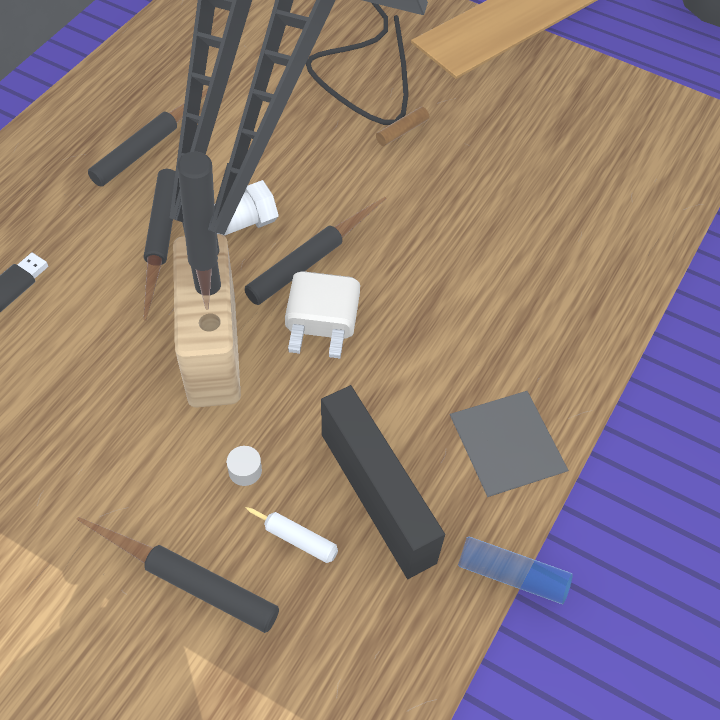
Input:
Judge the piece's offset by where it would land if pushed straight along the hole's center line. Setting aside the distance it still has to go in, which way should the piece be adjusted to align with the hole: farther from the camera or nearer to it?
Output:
Nearer
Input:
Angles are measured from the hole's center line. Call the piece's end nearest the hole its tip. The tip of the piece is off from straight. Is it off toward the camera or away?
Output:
away
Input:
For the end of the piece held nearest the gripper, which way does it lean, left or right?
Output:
right
